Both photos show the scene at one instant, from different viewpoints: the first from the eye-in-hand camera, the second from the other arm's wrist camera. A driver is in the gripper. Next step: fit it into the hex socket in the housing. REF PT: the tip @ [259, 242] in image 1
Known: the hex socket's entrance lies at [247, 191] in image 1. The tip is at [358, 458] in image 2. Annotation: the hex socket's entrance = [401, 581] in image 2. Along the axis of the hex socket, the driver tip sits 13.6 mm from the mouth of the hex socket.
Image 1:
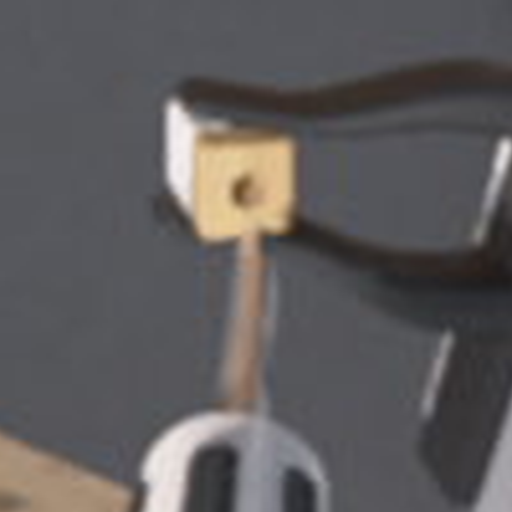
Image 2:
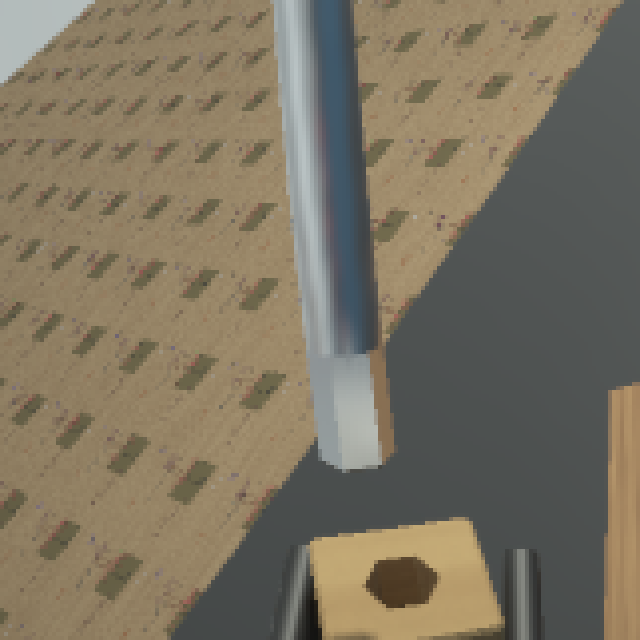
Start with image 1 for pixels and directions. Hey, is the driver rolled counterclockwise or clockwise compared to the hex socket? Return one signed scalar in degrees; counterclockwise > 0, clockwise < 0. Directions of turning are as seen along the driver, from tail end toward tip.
2
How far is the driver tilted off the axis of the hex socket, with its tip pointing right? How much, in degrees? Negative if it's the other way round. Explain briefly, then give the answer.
Tip at [259, 242]
50 mm back along its center line: [240, 422]
If it were straight, that would be at [384, 418]
The difference has a component of 138.0 px left
At about 8.61 px/mm, that's 138.0 / 8.61 = 16.0 mm
Its tail end leans asin(16.0 / 50) = 19° that way, so its tip points right
=> 19
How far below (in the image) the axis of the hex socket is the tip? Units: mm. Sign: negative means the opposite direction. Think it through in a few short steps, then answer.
Tip at [259, 242], hex socket at [247, 191]
Gap along the axis ≈ 13.6 mm
Pushed straight in, it lands at [233, 205]
Its miss has a component of 12.6 px down in the image
Scale that way ≈ 6.04 px/mm
Offset = 12.6 / 6.04 = 2.1 mm
=> 2.1
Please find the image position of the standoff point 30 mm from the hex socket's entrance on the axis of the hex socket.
[309, 275]
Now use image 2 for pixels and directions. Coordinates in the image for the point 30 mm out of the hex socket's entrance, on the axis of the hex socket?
[373, 309]
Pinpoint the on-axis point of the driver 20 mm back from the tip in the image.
[331, 219]
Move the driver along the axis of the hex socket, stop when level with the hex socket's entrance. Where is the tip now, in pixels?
[372, 567]
